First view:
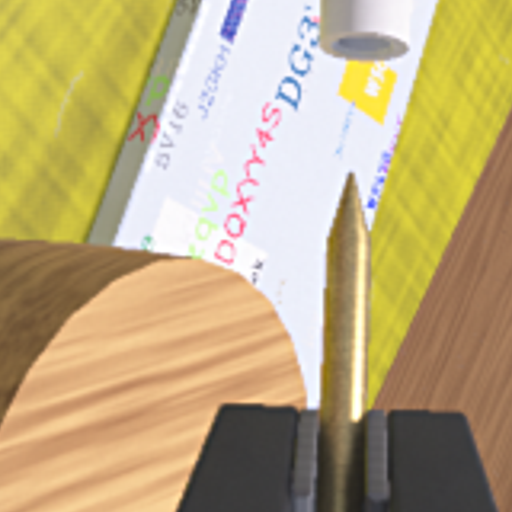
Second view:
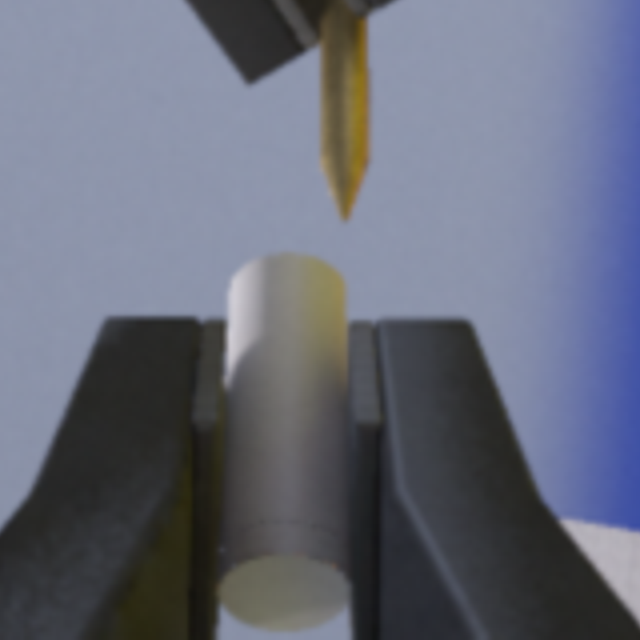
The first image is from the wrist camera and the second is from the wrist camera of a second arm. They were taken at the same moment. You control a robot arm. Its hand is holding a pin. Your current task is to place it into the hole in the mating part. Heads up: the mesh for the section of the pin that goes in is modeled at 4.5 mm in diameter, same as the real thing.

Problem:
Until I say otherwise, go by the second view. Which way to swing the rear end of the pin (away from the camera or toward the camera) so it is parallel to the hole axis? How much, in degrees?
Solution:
Toward, 1 degree
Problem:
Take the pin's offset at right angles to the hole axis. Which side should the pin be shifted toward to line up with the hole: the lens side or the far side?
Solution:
the lens side
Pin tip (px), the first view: x=351, y=172
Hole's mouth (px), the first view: x=363, y=47
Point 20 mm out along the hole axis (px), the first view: x=355, y=253
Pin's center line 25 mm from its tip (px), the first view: x=341, y=447
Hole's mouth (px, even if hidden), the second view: x=288, y=291
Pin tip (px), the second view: x=344, y=220
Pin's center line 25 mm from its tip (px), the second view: x=344, y=11
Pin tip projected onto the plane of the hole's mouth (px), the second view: x=346, y=329
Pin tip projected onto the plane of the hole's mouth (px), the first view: x=355, y=67
